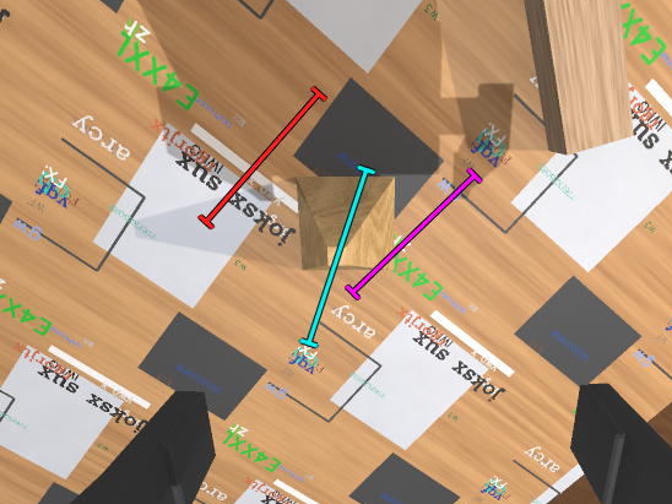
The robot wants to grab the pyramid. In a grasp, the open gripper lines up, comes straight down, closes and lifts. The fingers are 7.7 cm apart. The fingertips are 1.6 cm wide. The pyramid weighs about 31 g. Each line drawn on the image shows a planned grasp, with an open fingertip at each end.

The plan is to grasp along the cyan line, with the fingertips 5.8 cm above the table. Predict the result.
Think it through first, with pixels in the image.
Open fingertips: [308, 343] and [366, 169]
Way in: clear.
Between the pads: nothing. They close 0.4 cm short of it.
Answer: The fingers miss it, and close on air.
